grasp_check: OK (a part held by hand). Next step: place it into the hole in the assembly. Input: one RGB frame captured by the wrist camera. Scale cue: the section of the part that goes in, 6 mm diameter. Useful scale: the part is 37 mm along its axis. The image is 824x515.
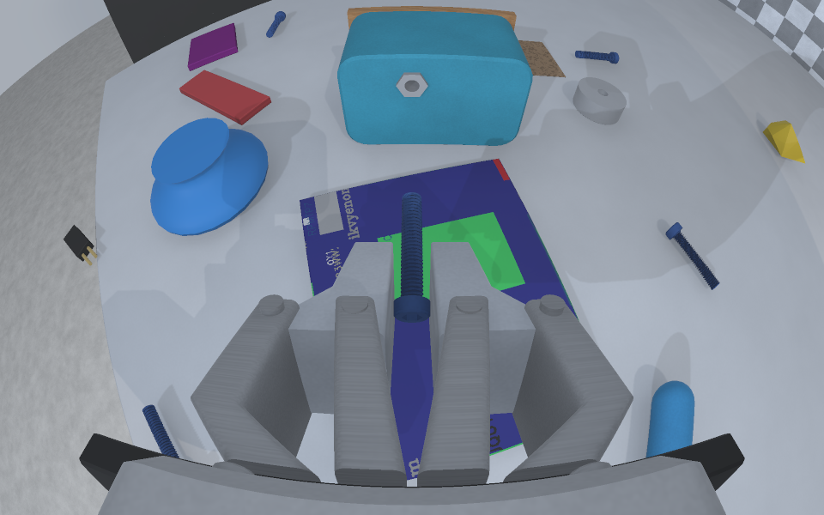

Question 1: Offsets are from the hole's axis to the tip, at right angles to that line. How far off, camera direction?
5.4 mm too close to the camera.
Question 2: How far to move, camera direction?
5.4 mm away from the camera.
